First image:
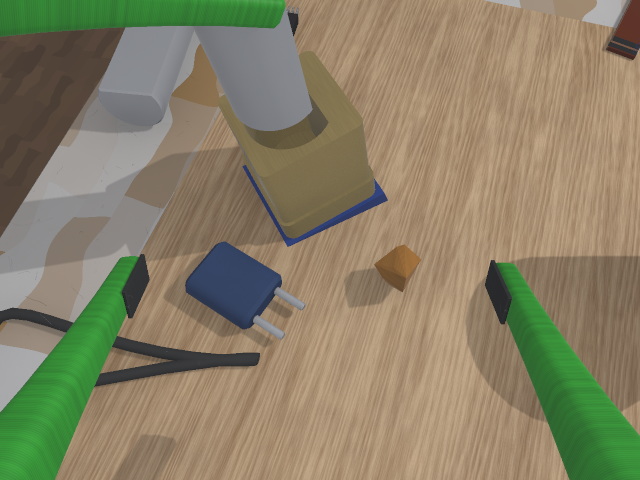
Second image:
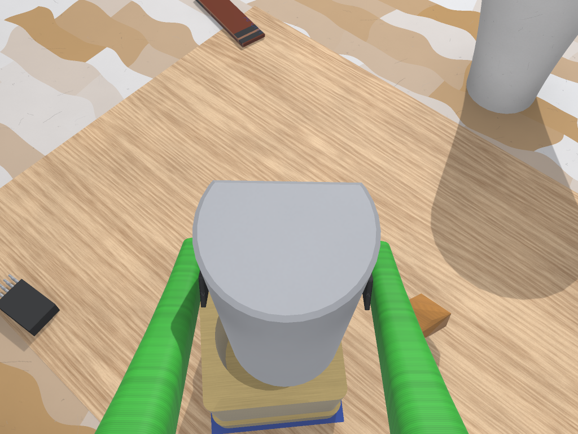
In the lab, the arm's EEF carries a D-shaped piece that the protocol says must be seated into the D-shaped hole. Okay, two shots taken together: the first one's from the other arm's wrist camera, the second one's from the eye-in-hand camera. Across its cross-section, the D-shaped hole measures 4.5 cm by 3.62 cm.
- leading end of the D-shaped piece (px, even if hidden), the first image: x=275, y=94
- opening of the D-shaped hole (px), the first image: x=287, y=110
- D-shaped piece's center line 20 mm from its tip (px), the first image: x=264, y=63
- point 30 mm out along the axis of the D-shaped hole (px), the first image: x=273, y=68
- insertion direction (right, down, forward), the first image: [0.15, 0.40, 0.91]
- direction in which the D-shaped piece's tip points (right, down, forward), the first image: [0.15, 0.40, 0.90]
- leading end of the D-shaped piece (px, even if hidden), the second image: x=285, y=330
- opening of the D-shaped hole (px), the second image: x=270, y=333
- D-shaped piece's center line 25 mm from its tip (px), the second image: x=285, y=313
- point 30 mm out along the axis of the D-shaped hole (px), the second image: x=269, y=315
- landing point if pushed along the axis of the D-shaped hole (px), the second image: x=284, y=341
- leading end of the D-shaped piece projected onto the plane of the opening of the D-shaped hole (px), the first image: x=285, y=121
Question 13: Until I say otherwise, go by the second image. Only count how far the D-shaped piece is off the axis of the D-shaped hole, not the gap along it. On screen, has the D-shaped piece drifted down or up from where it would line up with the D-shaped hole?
Down
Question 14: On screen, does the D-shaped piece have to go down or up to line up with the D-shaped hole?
Up
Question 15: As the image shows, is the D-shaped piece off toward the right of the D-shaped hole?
Yes
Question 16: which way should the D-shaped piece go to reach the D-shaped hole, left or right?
left
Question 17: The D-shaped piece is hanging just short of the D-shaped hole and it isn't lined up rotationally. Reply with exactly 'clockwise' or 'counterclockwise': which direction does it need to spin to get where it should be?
counterclockwise
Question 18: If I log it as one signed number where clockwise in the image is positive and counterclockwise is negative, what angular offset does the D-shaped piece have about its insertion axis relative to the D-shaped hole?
6°
